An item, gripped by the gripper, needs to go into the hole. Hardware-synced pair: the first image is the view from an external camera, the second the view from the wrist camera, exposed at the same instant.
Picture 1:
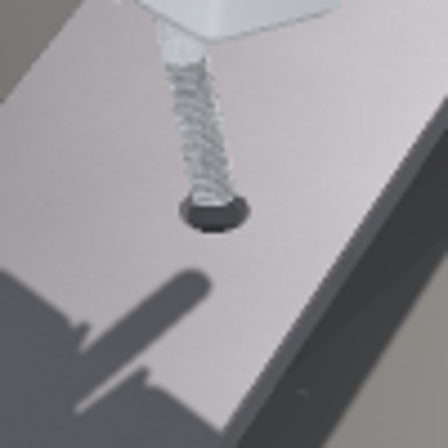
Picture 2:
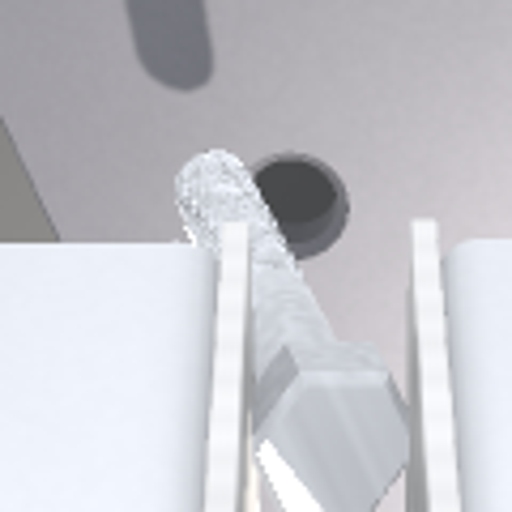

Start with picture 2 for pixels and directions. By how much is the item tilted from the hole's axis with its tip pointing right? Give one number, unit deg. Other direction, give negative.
-16

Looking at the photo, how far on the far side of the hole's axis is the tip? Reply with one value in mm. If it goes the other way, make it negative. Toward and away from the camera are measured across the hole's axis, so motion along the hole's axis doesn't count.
-3.4

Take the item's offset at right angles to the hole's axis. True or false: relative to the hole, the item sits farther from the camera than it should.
False

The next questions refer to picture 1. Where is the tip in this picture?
x=214, y=197

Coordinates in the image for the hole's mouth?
x=214, y=210

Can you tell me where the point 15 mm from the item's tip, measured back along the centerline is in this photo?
x=189, y=73

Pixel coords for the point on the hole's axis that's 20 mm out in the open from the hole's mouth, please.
x=215, y=65

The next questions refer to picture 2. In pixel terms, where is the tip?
x=211, y=185

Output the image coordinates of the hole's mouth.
x=290, y=206

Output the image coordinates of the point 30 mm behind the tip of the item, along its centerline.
x=325, y=424

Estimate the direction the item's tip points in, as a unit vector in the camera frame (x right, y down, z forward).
[-0.26, -0.24, 0.94]

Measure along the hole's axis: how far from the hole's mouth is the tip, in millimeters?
7.0 mm

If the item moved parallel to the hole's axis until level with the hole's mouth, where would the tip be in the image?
x=222, y=145

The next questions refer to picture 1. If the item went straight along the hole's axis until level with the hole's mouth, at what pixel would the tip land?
x=214, y=247

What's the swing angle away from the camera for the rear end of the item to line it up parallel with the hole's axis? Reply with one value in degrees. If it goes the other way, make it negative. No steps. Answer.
-13

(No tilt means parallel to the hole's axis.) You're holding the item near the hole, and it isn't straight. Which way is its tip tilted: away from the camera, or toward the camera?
toward
